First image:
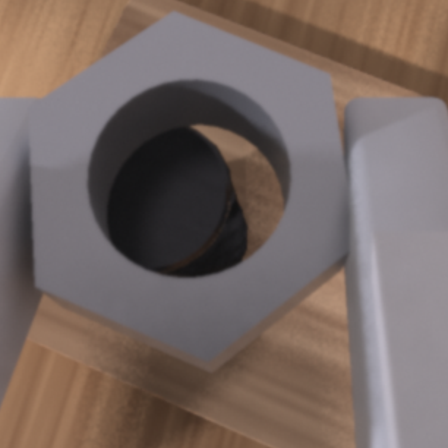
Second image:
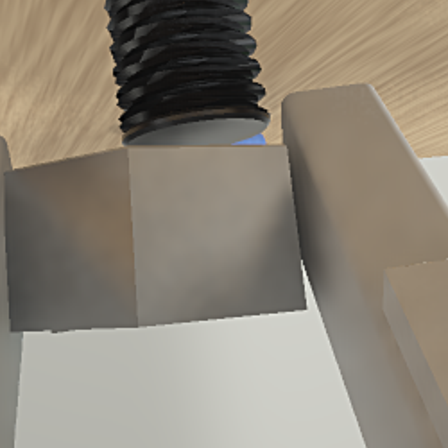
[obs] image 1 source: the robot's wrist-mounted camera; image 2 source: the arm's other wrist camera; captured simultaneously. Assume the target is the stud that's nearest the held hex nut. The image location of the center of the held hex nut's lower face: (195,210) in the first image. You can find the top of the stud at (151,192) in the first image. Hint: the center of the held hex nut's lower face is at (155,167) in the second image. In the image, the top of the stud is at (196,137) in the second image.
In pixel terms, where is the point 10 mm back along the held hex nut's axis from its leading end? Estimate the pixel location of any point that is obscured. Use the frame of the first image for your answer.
(192,190)
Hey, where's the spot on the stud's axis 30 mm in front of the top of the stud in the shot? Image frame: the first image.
(107,133)
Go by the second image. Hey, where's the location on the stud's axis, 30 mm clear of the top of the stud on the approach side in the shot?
(236,398)
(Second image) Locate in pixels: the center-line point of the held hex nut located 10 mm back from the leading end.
(160,252)
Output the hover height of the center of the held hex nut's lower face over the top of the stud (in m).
0.0035
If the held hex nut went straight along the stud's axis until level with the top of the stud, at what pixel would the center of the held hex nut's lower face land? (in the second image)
(151,139)
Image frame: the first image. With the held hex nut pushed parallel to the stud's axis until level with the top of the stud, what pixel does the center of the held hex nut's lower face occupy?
(198,214)
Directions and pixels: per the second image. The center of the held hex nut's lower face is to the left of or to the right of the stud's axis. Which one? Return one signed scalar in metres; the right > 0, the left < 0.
-0.0057
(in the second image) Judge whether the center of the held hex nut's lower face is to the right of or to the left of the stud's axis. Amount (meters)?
0.0057 m left
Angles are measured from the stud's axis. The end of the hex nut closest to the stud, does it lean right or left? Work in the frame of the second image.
It leans right.
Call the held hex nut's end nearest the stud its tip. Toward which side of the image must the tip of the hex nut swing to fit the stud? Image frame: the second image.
Left
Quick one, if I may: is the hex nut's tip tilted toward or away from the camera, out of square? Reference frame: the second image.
Toward
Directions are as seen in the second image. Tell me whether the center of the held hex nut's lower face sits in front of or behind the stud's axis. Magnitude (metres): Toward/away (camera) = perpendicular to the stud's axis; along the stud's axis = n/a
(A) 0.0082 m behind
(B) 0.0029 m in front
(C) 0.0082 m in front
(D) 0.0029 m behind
B
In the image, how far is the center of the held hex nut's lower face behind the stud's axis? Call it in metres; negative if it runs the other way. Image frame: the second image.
-0.0029
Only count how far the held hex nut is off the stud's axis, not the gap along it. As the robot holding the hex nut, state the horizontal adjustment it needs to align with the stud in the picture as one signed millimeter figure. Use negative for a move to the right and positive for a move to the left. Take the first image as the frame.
+5.8 mm
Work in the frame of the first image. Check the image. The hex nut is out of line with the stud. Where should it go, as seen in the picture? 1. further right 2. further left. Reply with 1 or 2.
2
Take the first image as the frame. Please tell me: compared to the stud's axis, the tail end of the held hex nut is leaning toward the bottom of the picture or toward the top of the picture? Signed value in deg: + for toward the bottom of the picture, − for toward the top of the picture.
-2
